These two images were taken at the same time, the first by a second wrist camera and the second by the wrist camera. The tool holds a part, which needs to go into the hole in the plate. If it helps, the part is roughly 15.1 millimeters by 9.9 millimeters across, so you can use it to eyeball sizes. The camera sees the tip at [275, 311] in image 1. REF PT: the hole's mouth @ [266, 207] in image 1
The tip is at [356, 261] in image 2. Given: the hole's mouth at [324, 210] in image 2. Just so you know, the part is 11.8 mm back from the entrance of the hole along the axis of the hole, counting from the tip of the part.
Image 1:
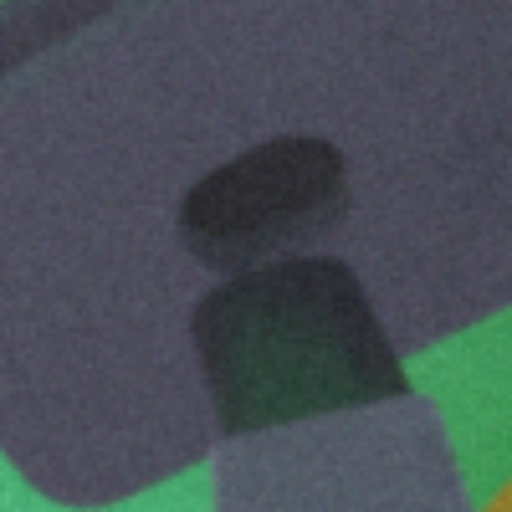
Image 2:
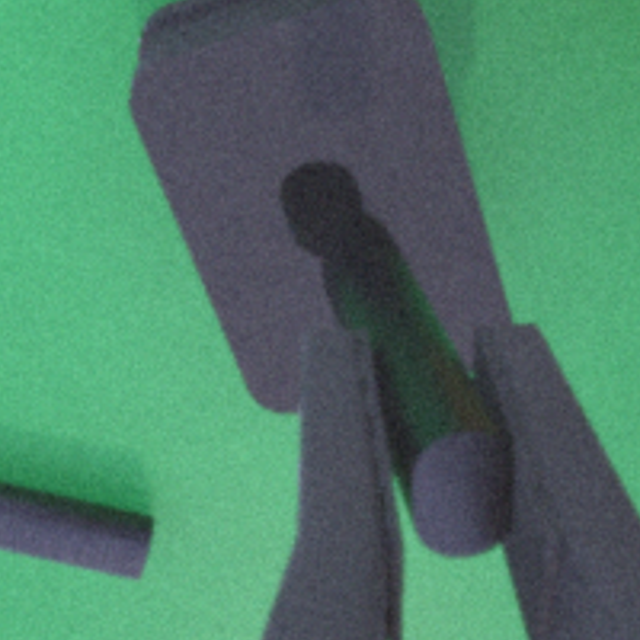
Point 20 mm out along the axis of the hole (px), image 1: [300, 329]
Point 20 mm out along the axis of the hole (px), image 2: [339, 285]
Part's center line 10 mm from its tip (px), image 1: [305, 384]
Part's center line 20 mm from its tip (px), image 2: [392, 337]
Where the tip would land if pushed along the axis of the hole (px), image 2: [346, 218]
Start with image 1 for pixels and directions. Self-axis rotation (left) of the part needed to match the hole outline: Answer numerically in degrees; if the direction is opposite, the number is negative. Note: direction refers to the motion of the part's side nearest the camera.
+15
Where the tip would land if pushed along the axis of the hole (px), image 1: [257, 241]
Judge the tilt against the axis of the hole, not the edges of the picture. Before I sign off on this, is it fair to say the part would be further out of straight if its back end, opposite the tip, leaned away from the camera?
Yes
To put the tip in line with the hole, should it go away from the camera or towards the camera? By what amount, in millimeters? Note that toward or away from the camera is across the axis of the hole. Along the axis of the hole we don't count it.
3.4 mm towards
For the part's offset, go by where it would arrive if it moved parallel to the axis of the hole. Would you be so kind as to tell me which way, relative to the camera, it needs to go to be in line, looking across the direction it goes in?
Toward the camera
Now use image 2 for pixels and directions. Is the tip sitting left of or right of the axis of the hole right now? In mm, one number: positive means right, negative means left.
+3.0
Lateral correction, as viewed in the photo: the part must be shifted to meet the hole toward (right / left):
Left
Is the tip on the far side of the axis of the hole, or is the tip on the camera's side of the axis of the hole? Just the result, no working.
Far side
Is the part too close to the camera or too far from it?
Too far
